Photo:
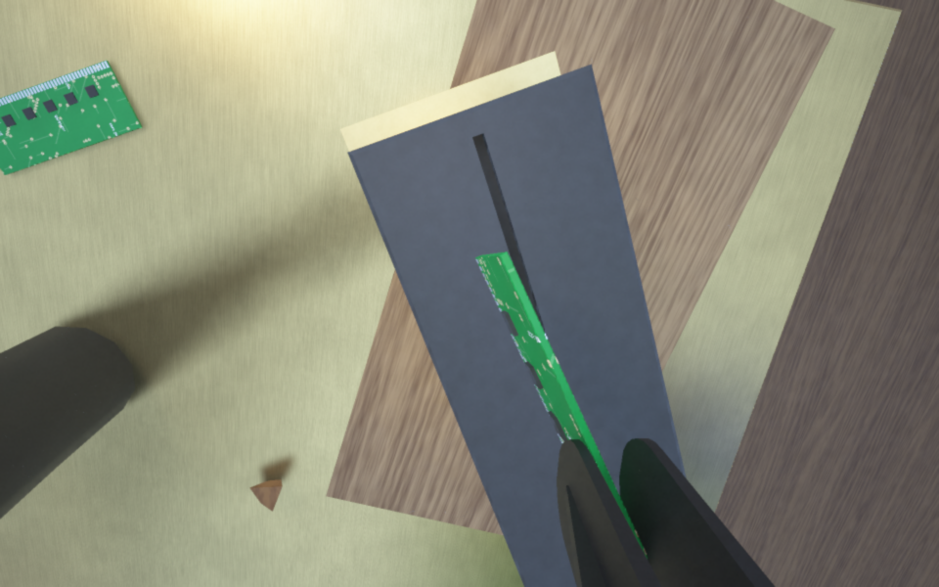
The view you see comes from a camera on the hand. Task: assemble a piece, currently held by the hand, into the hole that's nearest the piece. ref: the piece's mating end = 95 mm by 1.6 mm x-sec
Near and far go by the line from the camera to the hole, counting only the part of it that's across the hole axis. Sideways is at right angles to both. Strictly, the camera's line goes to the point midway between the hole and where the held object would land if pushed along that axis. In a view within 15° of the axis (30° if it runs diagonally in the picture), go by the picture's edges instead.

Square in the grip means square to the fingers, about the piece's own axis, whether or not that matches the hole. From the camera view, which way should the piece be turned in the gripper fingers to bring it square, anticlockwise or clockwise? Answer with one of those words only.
clockwise
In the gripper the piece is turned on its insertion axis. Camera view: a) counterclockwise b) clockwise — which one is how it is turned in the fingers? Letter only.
a
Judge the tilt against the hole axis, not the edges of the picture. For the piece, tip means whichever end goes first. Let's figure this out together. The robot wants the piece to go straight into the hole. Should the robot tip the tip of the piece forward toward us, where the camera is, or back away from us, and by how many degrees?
Forward toward us, 12 degrees.
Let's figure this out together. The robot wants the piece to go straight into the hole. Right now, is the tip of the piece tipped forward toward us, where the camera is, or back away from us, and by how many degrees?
Back away from us, 12 degrees.
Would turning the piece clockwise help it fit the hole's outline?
Yes.
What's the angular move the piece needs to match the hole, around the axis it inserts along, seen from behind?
5 degrees clockwise
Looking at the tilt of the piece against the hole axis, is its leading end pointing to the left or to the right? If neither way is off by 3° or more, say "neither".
left
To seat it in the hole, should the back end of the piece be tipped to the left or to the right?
left
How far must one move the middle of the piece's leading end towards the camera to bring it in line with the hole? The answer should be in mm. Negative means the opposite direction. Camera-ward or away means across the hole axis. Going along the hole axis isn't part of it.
24.9
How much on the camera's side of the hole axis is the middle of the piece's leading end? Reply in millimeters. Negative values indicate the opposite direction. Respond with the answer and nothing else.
-24.9
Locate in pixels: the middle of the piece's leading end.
(551, 414)
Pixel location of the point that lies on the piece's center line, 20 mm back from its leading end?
(575, 442)
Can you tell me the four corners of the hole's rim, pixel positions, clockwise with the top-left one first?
(473, 139), (484, 135), (569, 408), (560, 411)
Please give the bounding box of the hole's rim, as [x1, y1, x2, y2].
[473, 135, 569, 411]
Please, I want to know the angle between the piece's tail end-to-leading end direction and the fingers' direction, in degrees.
14
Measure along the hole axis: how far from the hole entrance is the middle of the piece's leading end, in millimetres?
31.2 mm
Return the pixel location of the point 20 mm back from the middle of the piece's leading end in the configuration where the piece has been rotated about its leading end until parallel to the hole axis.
(572, 462)
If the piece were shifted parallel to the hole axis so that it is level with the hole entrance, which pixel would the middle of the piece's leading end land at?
(529, 363)
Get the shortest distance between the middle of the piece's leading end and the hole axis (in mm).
26.8
